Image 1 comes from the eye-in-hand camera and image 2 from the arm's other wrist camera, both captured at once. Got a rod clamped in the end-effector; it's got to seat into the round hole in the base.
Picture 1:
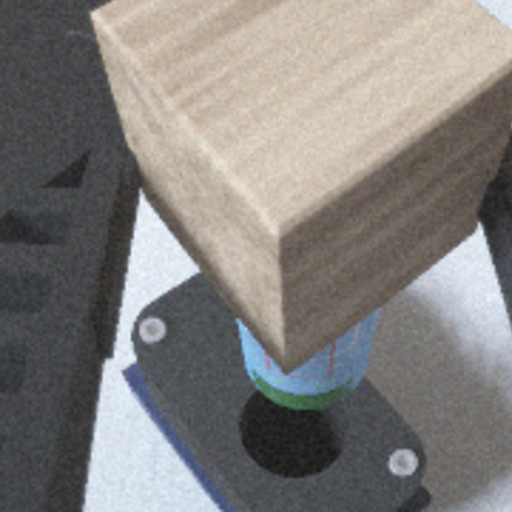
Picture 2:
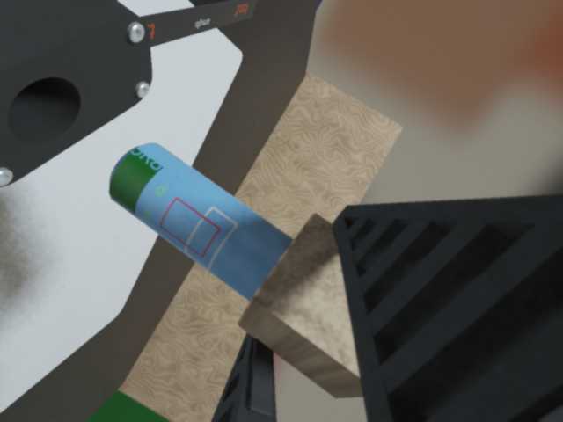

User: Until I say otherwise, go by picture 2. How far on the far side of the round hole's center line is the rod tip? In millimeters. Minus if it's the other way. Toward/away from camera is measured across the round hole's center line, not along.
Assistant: 5.0
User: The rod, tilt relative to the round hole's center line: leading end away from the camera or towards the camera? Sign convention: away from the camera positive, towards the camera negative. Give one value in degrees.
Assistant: 1.3
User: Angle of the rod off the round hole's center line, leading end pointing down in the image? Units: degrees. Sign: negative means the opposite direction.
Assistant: 2.0
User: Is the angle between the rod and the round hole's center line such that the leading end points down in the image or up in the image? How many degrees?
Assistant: 2.0° down
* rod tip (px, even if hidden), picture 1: (306, 355)
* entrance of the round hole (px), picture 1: (294, 426)
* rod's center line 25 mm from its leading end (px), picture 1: (307, 293)
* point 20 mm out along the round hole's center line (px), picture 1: (298, 395)
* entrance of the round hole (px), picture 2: (47, 111)
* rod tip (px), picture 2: (132, 169)
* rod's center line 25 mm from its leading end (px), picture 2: (207, 223)
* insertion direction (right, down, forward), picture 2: [-0.79, -0.60, 0.08]
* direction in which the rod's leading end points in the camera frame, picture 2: [-0.82, -0.57, 0.10]
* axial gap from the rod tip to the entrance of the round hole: 24.1 mm
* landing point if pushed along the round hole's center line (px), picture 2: (63, 115)
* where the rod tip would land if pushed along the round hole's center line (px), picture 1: (300, 398)
